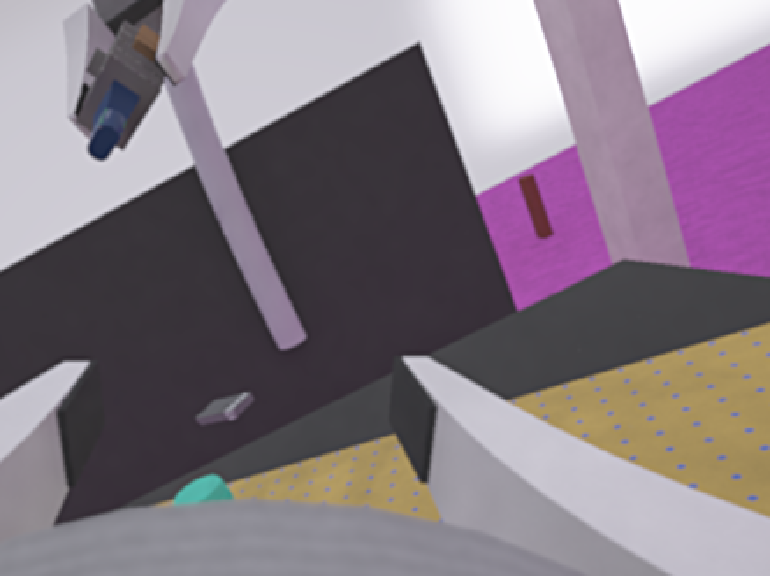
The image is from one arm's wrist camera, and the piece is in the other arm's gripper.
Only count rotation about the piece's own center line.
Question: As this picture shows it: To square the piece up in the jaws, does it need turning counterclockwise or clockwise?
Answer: clockwise
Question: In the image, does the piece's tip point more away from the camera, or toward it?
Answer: toward
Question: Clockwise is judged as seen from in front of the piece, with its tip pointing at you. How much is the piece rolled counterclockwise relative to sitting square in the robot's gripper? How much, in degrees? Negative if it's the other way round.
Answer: +22.8
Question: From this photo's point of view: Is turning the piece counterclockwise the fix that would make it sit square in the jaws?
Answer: no
